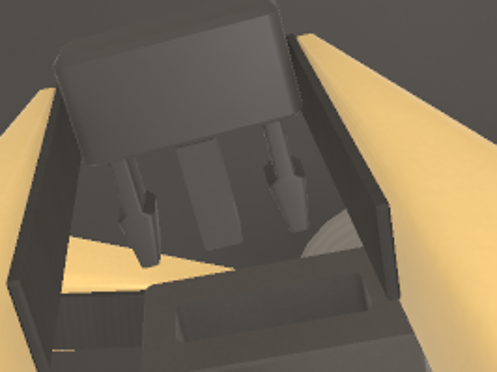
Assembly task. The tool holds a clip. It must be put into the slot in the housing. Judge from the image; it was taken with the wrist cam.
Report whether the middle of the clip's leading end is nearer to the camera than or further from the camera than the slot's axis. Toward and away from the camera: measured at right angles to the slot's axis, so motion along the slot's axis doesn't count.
Further
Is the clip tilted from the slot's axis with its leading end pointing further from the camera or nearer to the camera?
Nearer
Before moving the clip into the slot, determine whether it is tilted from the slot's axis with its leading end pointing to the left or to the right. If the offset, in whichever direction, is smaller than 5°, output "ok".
ok
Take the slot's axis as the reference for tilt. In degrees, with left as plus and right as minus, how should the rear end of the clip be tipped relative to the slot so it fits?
-3°
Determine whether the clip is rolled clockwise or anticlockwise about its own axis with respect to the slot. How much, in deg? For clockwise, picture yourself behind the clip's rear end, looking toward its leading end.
1° anticlockwise
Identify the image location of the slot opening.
(270, 306)
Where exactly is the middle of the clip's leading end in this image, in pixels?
(223, 235)
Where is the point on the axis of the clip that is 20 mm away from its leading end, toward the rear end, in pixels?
(189, 118)
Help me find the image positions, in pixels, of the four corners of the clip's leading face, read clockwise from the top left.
(143, 241), (301, 203), (309, 228), (141, 269)
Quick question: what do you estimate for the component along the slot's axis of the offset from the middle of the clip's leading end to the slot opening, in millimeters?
11.1
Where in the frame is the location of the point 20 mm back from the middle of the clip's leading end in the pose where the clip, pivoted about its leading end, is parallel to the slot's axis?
(197, 122)
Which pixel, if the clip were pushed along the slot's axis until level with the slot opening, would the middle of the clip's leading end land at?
(236, 293)
